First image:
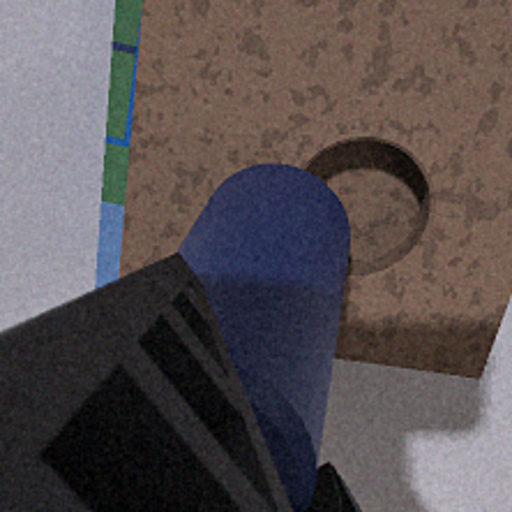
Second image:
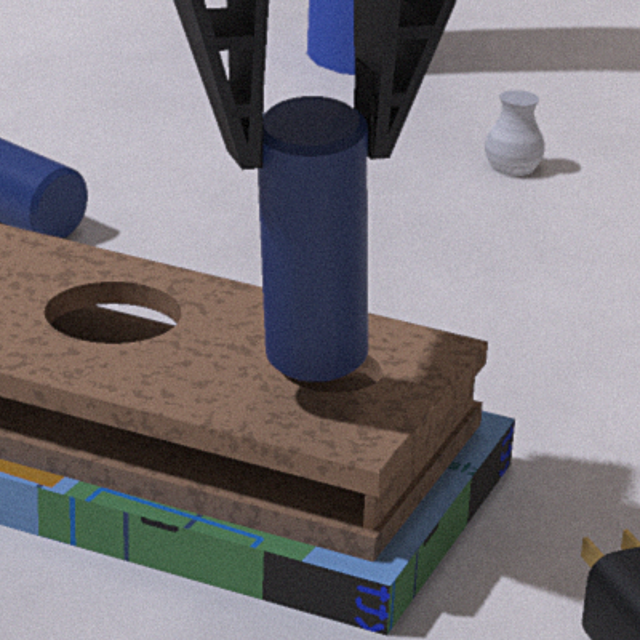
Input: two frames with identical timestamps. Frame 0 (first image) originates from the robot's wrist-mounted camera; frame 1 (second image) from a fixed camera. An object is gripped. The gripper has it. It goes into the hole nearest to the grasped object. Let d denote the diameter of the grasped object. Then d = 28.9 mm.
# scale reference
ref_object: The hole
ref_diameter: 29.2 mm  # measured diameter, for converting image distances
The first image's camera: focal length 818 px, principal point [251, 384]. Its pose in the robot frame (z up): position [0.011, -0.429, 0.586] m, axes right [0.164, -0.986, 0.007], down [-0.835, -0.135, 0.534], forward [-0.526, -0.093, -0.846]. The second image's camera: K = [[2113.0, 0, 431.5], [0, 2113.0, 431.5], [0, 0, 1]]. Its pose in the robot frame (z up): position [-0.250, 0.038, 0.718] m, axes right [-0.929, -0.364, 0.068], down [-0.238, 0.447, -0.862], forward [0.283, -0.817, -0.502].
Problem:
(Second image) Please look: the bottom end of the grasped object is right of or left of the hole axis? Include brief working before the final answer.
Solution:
Tip at [317, 354], hole at [331, 366]
Gap along the axis ≈ 12.8 mm
Pushed straight in, it lands at [315, 394]
Its miss has a component of 15.1 px left
Scale that way ≈ 3.49 px/mm
Offset = 15.1 / 3.49 = 4.3 mm
So: left

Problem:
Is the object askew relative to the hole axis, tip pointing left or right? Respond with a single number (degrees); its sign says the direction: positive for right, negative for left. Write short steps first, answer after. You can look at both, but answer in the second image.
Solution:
Tip at [317, 354]
50 mm back along its center line: [313, 204]
If it were straight, that would be at [324, 190]
The difference has a component of 10.5 px left
At about 3.75 px/mm, that's 10.5 / 3.75 = 2.8 mm
Its rear end leans asin(2.8 / 50) = 3° that way, so its tip points right
So: 3

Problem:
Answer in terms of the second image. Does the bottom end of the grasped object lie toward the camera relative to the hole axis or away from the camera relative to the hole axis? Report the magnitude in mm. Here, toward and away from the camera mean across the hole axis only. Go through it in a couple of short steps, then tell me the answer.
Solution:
The second image: tip at [317, 354], hole at [331, 366]
The first image: tip at [276, 235], hole at [360, 212]
Let g be the gap along the axis, d the offset away from the second image's camera, and s the offset to the right in the second image
s ≈ -4.3 mm
In the second image it looks 3.0 mm out along the axis: 0.88 g + 0.48 d = 3.0
In the first image it looks -16.4 mm across the axis (right is positive): 0.99 d - 0.14 s = -16.4
Solving: g = 12.8 mm, d = -17.2 mm
So: toward, 17.2 mm

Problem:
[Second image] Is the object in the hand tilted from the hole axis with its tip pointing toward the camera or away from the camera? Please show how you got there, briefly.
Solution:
If it were straight, the object would be seen about 62° from end-on
It's seen about 53° from end-on
Its rear end leans 62 - 53 = 9° toward the camera, so its tip points away from the camera
So: away

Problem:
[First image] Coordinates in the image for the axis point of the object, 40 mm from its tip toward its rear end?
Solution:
[241, 329]

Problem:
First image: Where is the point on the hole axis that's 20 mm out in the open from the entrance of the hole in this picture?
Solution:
[373, 251]

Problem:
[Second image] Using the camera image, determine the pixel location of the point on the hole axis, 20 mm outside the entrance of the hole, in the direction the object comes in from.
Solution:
[334, 305]

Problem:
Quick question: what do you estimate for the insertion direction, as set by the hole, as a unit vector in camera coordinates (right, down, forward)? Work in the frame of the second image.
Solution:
[-0.07, 0.86, 0.50]

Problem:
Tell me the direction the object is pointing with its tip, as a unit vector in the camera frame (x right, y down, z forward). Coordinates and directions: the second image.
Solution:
[-0.01, 0.78, 0.63]

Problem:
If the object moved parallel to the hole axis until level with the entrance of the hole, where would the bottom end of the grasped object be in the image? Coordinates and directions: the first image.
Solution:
[274, 211]

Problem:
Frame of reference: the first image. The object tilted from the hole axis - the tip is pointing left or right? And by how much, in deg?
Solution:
right, 9 degrees

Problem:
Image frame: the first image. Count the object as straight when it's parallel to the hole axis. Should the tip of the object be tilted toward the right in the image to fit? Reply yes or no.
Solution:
no

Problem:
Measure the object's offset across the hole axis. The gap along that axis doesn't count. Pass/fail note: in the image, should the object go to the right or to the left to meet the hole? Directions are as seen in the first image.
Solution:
To the right
